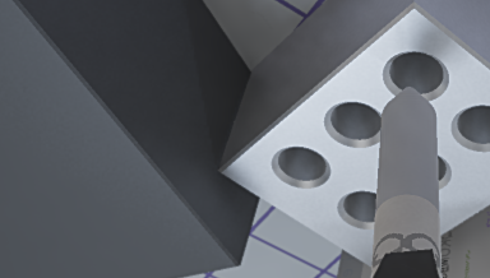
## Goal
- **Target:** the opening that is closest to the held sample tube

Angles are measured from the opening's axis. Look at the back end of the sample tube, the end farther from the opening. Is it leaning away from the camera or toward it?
Toward it

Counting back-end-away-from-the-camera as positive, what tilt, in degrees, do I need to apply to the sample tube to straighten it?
10 degrees

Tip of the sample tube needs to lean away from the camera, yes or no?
No

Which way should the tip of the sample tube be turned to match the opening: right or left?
Right

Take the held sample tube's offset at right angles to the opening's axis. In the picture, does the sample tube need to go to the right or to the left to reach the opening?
It needs to go to the right.

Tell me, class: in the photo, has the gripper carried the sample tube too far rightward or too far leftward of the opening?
It has carried it too far leftward.
